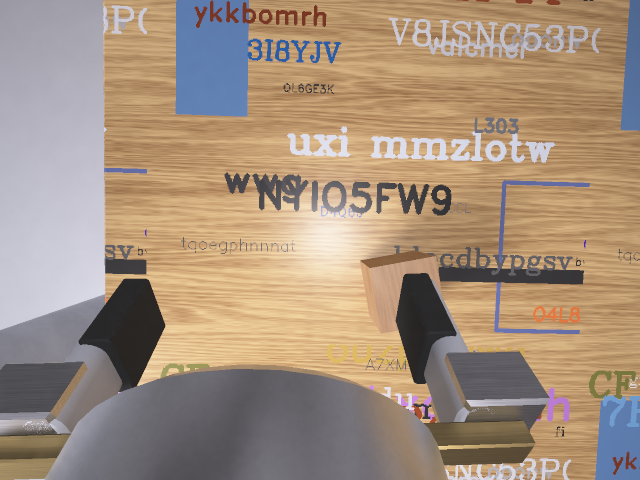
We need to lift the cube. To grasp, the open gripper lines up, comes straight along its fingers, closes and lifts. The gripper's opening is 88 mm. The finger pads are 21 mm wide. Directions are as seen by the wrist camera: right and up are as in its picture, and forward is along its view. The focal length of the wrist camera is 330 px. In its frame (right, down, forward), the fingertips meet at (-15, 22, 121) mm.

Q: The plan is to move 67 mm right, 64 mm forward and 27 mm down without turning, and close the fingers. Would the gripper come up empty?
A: Yes

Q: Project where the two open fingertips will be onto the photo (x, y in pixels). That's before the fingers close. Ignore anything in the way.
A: (334, 330) and (490, 326)
